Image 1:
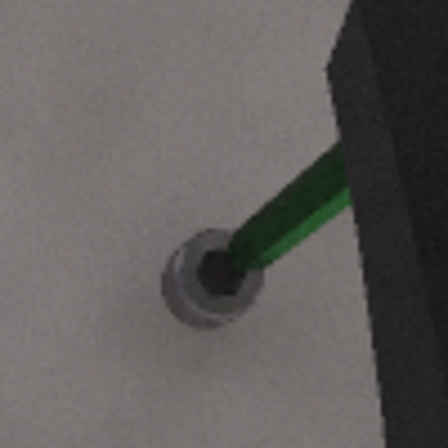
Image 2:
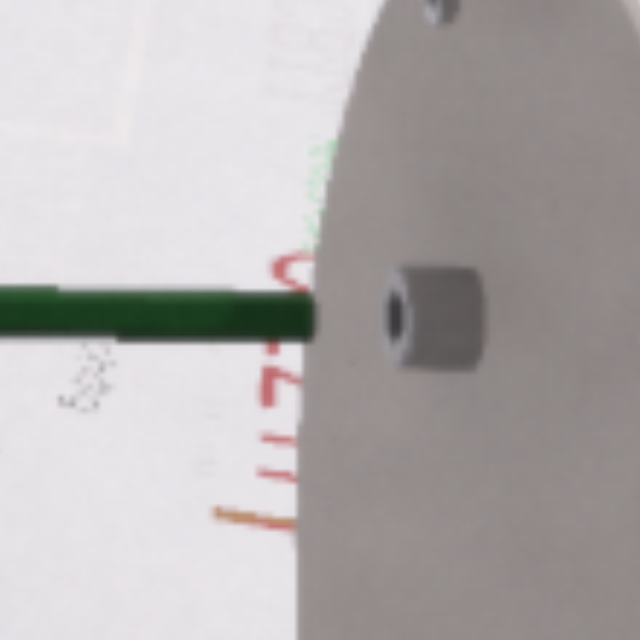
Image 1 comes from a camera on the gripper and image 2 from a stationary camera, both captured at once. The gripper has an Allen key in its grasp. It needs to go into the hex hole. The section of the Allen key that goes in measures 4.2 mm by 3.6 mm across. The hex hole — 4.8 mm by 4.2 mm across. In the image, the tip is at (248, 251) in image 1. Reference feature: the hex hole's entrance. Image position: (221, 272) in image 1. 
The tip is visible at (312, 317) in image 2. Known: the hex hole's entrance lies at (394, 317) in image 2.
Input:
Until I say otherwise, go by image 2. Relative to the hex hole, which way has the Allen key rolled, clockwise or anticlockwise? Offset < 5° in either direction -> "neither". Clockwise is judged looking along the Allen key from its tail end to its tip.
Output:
neither
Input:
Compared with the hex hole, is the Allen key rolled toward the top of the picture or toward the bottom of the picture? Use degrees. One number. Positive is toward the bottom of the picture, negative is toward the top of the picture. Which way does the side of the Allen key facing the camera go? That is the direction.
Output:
0
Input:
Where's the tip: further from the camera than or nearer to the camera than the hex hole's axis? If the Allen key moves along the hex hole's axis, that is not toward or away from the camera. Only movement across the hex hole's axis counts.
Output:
Further
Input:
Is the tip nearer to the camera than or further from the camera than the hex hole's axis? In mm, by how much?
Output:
Further, 1.1 mm
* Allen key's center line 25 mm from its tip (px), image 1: (328, 186)
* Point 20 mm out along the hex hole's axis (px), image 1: (282, 227)
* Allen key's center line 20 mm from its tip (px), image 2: (62, 313)
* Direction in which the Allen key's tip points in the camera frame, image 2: [0.99, 0.03, 0.13]
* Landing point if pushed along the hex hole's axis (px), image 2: (390, 319)
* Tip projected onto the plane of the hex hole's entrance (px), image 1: (230, 264)
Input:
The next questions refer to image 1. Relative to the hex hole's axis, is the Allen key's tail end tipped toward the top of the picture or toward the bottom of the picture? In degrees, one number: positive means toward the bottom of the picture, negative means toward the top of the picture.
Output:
0
